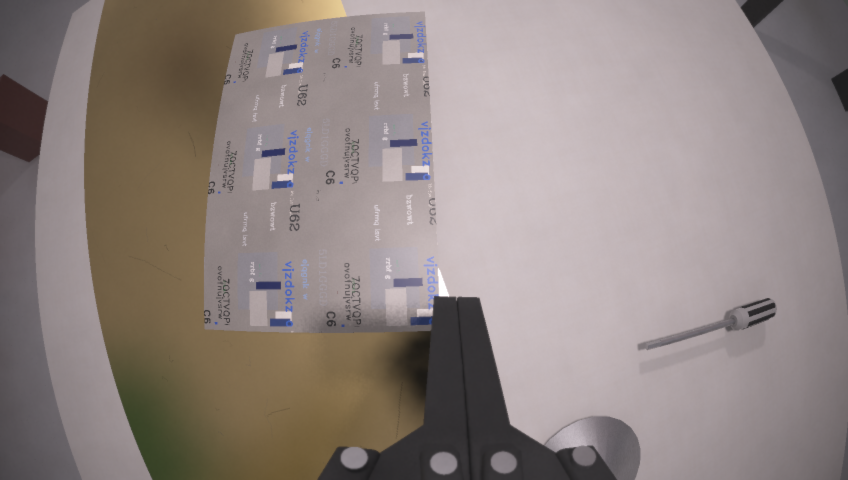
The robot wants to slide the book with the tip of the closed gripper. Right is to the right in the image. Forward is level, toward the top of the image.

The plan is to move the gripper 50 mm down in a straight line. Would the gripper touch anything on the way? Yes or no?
No
